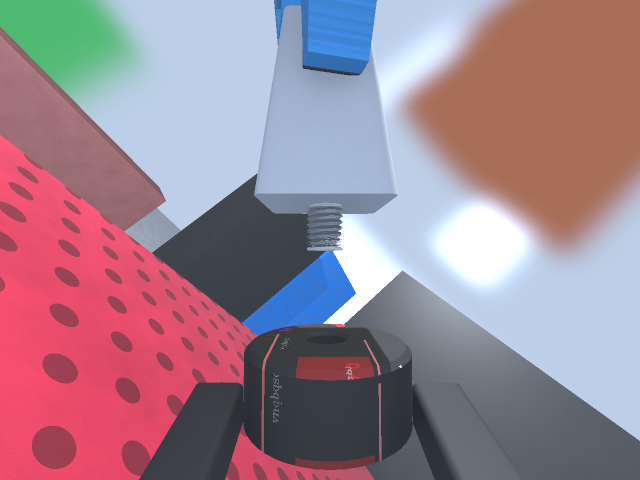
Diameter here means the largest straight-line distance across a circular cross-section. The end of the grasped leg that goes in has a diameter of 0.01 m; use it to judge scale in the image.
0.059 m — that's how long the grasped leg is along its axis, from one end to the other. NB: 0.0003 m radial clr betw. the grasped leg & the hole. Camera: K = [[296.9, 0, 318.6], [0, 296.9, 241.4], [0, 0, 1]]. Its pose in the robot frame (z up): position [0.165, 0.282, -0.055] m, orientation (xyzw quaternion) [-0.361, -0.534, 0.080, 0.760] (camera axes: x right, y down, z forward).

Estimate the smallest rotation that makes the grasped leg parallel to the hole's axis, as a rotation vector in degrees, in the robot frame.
[0, 0, 0]
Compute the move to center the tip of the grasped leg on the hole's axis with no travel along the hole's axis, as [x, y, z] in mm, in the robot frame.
[0.1, 0.1, 0.2]
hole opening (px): (325, 336)
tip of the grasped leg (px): (324, 250)
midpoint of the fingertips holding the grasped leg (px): (317, 102)
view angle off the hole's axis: 75°
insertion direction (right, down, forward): [0.00, 1.00, -0.04]
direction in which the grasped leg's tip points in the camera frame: [0.00, 1.00, -0.04]
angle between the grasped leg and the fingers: 0°
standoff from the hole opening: 23 mm
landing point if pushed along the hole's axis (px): (324, 336)
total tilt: 0°
